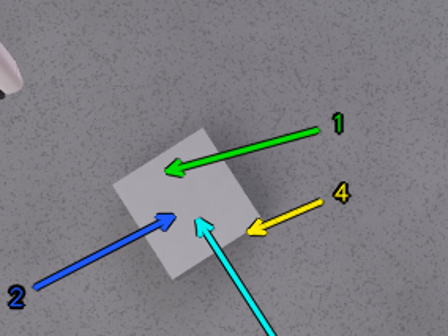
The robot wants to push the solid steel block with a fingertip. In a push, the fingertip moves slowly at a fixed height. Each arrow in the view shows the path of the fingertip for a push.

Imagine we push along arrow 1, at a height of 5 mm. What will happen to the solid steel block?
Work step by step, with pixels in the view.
The push goes from (316, 130) to (168, 171).
In the view, it goes mostly left.
The center of mass is at (190, 206).
The push's line passes above the center of mass.
Pushing left, above the center of mass, turns it counterclockwise.
Answer: It slides, and turns counterclockwise by about 45° (seen from above).
